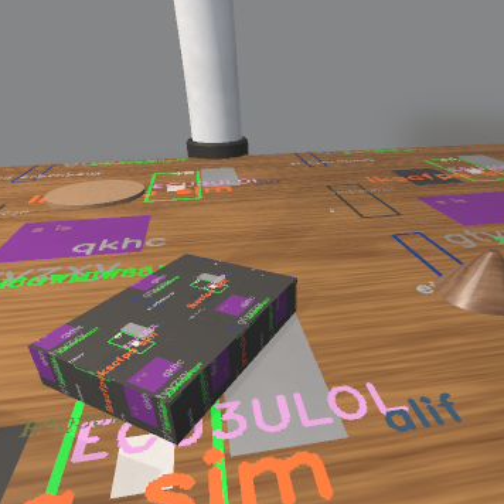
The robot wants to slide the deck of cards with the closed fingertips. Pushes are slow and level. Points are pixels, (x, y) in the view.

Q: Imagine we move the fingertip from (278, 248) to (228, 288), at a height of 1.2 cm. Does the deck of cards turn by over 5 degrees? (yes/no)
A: no
